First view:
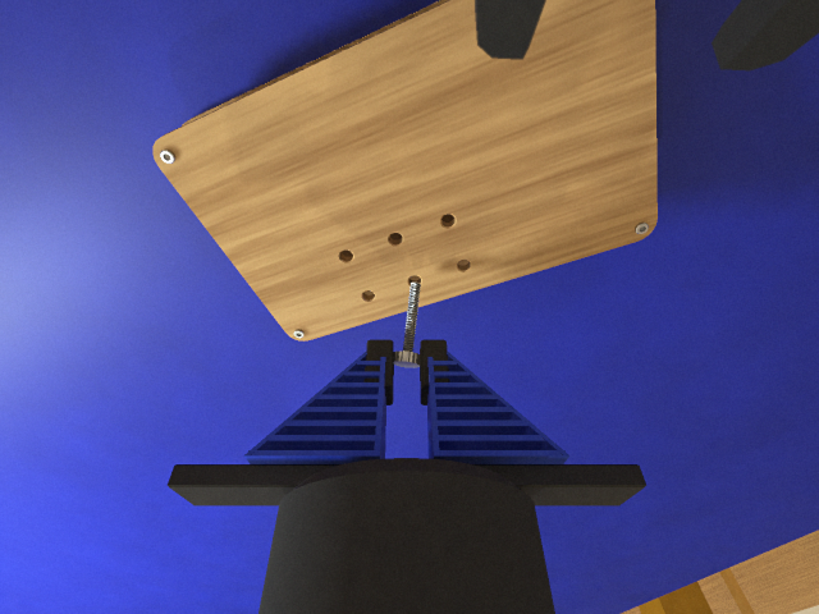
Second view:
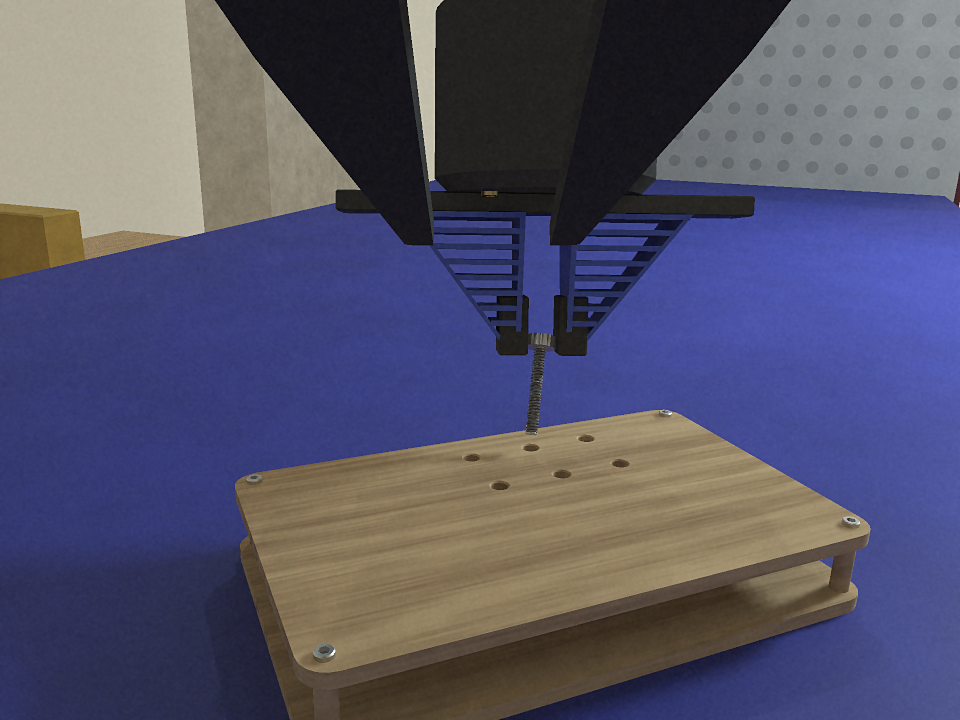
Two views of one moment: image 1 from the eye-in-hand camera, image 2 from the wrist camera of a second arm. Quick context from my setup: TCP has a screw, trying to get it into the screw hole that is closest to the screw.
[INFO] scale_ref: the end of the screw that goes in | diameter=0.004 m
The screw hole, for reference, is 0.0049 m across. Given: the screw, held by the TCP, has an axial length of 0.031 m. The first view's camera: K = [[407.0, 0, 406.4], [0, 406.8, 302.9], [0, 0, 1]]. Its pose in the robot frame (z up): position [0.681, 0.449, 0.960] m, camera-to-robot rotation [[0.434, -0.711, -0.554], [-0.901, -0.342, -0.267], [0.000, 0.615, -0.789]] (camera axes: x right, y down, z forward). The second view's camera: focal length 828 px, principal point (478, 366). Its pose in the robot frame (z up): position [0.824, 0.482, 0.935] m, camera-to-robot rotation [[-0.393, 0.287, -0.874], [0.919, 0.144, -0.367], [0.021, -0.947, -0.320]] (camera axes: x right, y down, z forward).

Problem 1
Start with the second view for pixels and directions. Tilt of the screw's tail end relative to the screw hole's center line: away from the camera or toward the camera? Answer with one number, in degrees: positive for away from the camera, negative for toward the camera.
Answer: 31
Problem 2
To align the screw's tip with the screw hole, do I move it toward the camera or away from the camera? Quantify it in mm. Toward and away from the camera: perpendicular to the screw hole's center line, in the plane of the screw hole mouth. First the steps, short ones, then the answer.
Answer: The second view: tip at (531, 434), screw hole at (530, 447)
The first view: tip at (415, 283), screw hole at (415, 281)
Let g be the gap along the axis, d the offset away from the second view's camera, and s the offset to the right in the second view
s ≈ 0.2 mm
In the second view it looks 4.0 mm out along the axis: 0.91 g + 0.41 d = 4.0
In the first view it looks 1.0 mm out along the axis: 0.57 g + 0.81 d - 0.13 s = 1.0
Solving: g = 5.6 mm, d = -2.7 mm
So: Away, 2.7 mm
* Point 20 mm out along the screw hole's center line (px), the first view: (415, 314)
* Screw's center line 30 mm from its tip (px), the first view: (406, 362)
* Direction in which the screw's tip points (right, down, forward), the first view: [0.11, -0.93, 0.36]
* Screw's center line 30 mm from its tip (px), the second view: (540, 339)
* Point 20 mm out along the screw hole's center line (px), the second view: (532, 386)
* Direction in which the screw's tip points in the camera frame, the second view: [-0.11, 0.97, -0.21]
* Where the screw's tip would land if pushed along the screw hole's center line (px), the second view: (530, 451)
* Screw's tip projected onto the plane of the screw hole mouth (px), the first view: (415, 275)
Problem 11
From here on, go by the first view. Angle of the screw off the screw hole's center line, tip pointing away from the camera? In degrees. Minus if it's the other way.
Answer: -31
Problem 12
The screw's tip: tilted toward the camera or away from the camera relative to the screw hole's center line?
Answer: Toward
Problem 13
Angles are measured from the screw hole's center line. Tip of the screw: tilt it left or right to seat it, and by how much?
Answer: Left by 8°
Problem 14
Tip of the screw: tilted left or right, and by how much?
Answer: Right by 8°
